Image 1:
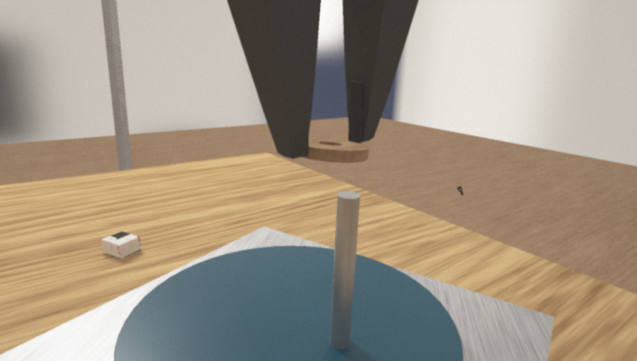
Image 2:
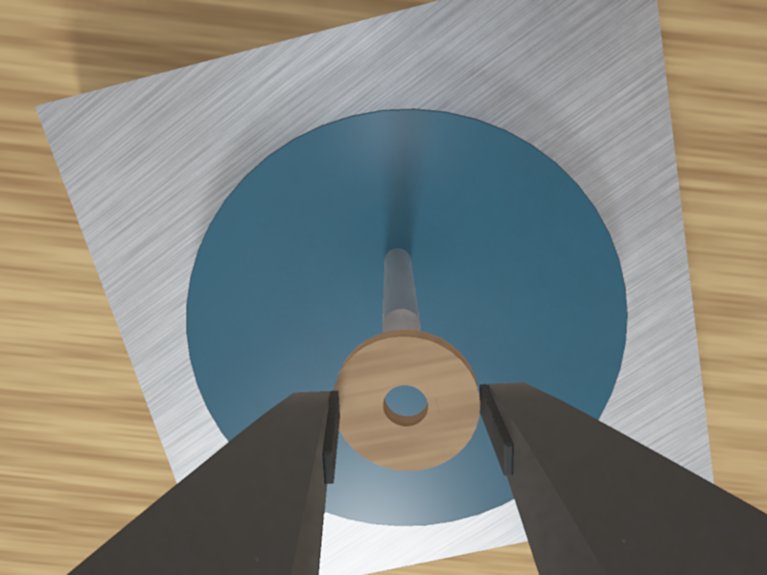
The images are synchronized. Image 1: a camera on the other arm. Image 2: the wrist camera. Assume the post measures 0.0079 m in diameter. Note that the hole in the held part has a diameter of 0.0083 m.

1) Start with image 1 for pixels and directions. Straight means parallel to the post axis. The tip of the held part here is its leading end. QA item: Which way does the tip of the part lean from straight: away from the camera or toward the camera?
The tip leans 3.6° toward the camera.
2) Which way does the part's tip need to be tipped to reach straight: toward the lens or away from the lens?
Away from the lens, by 3.6°.
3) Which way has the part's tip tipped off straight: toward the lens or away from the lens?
Toward the lens, by 3.6°.
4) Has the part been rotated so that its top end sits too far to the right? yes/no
yes
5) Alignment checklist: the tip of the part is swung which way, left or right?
left
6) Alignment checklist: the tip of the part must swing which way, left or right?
right
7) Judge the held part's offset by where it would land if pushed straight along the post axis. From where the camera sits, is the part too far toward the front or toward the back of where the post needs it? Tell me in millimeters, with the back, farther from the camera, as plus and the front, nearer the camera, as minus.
+5.8 mm
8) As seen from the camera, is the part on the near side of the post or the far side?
far
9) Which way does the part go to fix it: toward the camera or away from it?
Toward the camera, 5.8 mm.
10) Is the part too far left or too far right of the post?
left
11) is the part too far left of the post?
yes
